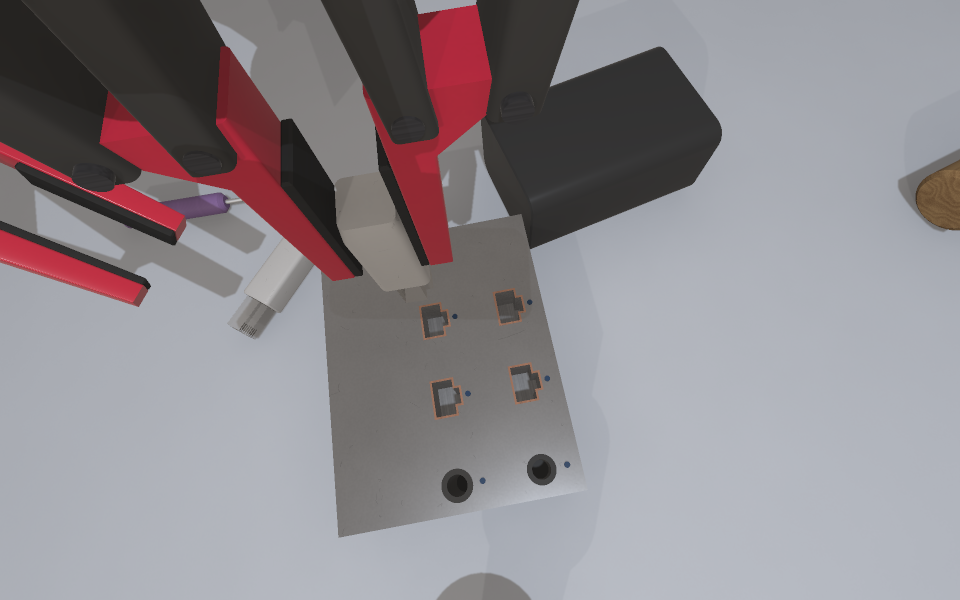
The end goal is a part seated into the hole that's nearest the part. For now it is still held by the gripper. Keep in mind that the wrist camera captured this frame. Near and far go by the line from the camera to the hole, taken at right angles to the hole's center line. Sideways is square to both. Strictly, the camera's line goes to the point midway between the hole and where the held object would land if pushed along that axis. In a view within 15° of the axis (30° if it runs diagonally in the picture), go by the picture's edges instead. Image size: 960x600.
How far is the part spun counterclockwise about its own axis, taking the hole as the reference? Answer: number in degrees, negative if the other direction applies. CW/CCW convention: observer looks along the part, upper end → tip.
-2
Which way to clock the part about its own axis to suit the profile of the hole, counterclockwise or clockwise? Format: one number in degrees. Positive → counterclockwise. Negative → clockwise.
2
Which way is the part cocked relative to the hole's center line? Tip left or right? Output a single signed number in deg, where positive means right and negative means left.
1
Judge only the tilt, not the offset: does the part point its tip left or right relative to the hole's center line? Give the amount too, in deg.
1° right
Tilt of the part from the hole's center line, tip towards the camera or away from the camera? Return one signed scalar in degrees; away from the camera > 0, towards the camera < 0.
1
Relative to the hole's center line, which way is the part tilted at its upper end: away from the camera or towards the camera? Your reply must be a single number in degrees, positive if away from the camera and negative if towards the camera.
-1
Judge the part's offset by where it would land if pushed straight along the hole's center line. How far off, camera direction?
2 mm too far from the camera.
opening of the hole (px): [432, 320]
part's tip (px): [415, 283]
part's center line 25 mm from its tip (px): [395, 250]
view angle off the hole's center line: 19°
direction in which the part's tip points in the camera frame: [0.07, 0.31, 0.95]
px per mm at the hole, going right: 2.7
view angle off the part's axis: 23°
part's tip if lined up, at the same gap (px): [415, 289]
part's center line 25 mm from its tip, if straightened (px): [396, 247]
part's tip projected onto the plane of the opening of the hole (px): [432, 316]
